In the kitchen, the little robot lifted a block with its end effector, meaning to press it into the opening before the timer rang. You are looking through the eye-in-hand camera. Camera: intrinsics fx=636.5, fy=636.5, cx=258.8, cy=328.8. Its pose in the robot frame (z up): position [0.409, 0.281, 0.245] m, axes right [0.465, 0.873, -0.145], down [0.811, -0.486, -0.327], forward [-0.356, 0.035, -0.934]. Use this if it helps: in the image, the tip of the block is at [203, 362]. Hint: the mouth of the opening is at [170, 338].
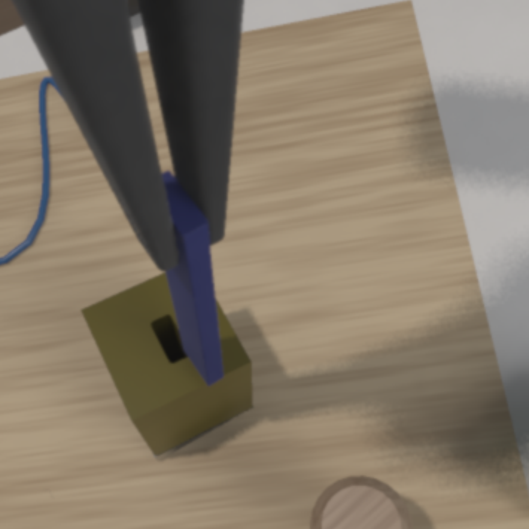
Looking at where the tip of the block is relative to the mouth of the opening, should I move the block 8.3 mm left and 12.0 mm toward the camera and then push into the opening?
Not yet. That move goes the wrong way. Roll the block 6° clockwise, as seen from its tail end. Move the block 8.3 mm left and 12.0 mm away from the camera. Then guide it straight in.
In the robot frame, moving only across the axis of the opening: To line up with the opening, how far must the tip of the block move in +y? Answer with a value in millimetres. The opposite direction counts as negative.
-5.8
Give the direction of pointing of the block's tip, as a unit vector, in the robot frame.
[0.01, -0.18, -0.98]
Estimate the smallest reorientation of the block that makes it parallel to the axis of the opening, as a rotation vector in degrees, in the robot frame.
[1, 0, 0]
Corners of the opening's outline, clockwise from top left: [149, 322], [169, 313], [191, 355], [170, 365]
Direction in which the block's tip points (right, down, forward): [-0.02, 0.42, 0.91]
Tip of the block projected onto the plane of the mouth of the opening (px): [203, 364]
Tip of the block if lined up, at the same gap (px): [169, 336]
